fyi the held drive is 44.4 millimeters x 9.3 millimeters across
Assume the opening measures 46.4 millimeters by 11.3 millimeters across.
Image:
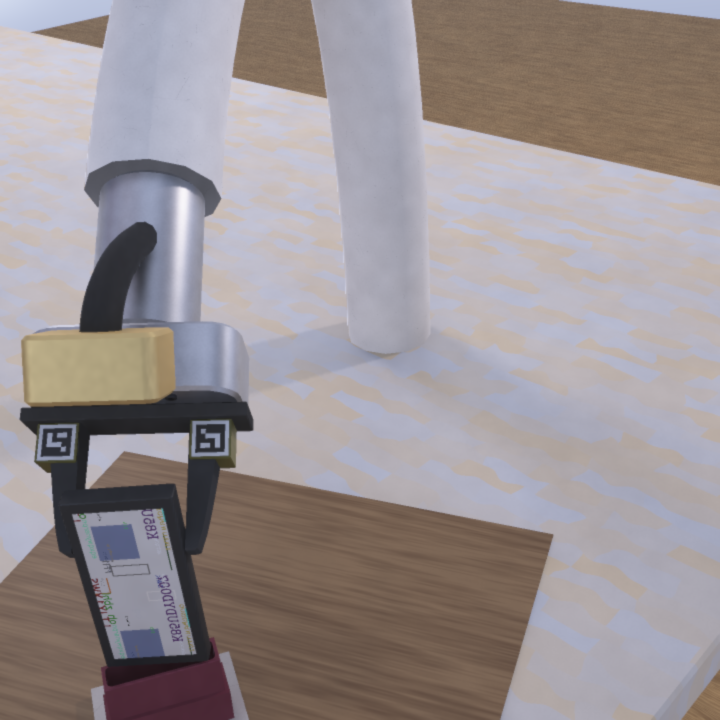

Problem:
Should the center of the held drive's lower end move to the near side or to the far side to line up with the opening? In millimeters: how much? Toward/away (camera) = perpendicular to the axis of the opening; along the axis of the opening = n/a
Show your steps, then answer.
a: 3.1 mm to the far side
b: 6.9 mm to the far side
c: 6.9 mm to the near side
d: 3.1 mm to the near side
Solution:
Bottom at [159, 656], opening at [160, 663]
Gap along the axis ≈ 1.0 mm
Pushed straight in, it lands at [159, 657]
Its miss has a component of 5.3 px to the far side
Scale that way ≈ 1.71 px/mm
Offset = 5.3 / 1.71 = 3.1 mm
So: d
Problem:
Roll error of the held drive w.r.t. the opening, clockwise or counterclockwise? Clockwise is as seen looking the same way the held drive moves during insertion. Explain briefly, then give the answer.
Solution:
Across its bottom, its midline runs from [109, 659] to [209, 653]
Matched to the opening, that would run from [108, 671] to [208, 641]
So it's rolled about 18° clockwise
So: Clockwise
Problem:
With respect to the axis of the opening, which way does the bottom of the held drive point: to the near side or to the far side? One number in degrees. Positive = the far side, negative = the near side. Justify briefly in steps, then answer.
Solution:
If it were straight, the held drive would be seen about 45° from end-on
It's seen about 45° from end-on
Its top leans 45 - 45 = 0°
So: 0
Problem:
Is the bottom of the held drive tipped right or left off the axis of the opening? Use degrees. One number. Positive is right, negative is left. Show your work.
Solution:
Bottom at [159, 656]
50 mm back along its center line: [136, 570]
If it were straight, that would be at [141, 568]
The difference has a component of 4.9 px left
At about 2.54 px/mm, that's 4.9 / 2.54 = 1.9 mm
Its top leans asin(1.9 / 50) = 2° that way, so its bottom points right
So: 2
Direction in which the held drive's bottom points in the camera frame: [0.08, 0.85, 0.52]
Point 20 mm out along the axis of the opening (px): [153, 629]
